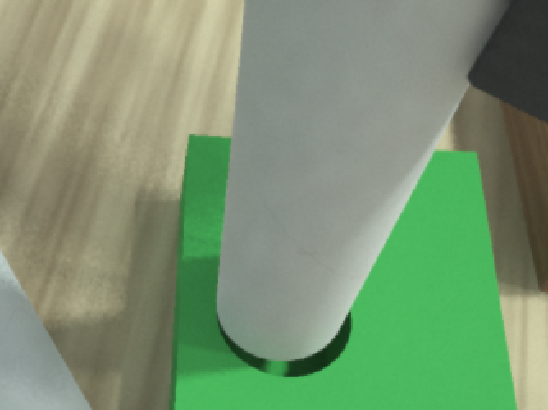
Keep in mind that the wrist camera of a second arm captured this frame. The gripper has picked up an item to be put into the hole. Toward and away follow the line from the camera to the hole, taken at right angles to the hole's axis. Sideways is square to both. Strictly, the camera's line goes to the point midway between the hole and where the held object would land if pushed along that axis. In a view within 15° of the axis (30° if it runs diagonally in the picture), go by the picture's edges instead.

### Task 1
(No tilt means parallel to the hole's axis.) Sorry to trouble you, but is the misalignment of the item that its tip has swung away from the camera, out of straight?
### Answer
Yes

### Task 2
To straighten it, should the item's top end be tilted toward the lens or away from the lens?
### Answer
Away from the lens, 4 degrees.

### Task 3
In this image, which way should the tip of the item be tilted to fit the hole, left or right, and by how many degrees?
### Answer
Left, 4 degrees

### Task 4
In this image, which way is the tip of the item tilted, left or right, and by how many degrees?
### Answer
Right, 4 degrees

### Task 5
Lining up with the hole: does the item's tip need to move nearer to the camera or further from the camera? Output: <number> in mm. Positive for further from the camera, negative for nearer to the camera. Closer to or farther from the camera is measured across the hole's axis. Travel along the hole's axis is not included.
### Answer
-1

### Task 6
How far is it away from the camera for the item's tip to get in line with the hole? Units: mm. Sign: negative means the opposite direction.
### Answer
-1

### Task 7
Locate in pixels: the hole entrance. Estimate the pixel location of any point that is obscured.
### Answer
(284, 314)

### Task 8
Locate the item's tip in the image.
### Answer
(279, 302)

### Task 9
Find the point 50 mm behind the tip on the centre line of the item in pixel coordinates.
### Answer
(337, 107)

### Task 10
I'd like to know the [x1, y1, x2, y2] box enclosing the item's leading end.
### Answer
[216, 248, 344, 360]

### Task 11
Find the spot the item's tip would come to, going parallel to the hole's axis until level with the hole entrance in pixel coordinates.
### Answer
(278, 305)

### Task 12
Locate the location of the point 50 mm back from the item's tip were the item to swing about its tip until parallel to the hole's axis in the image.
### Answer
(375, 99)
